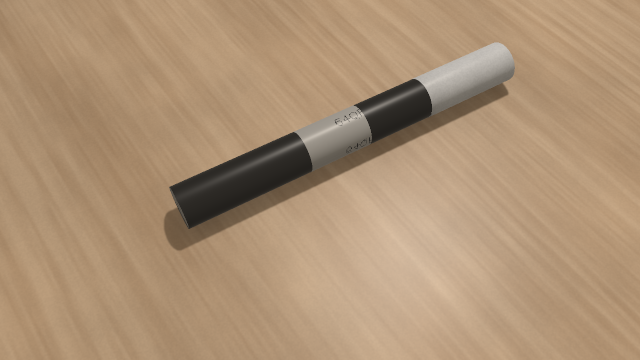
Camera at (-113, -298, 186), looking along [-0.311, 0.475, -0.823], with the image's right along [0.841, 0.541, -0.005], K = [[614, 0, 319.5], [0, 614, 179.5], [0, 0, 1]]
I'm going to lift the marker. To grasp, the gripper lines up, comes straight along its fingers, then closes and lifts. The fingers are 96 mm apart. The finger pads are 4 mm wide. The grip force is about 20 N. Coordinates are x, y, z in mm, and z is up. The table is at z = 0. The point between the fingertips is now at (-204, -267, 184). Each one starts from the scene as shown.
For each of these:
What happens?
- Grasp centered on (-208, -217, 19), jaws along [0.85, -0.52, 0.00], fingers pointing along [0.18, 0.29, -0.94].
The fingers miss it, and close on air.
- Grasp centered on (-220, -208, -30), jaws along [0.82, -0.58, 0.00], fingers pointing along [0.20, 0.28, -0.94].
A finger hits the table on the way in.
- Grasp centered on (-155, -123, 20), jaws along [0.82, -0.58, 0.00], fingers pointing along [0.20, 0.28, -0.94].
The fingers miss it, and close on air.
